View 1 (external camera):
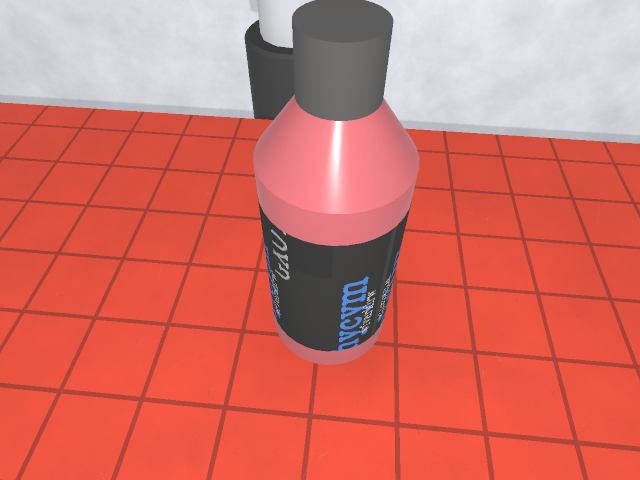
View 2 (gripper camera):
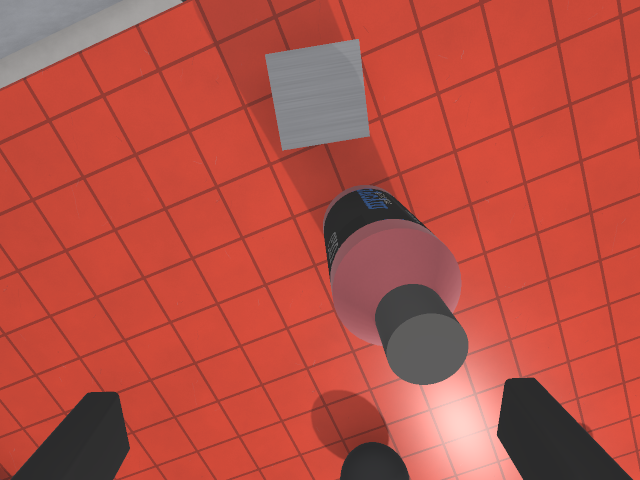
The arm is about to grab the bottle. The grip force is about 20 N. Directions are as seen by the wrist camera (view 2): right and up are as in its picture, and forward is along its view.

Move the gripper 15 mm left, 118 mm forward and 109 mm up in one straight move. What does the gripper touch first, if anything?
Nothing

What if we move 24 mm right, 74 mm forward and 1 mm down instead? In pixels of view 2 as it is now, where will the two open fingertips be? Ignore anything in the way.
[276, 337] and [475, 331]

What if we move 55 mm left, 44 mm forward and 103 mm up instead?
[24, 44] and [273, 41]
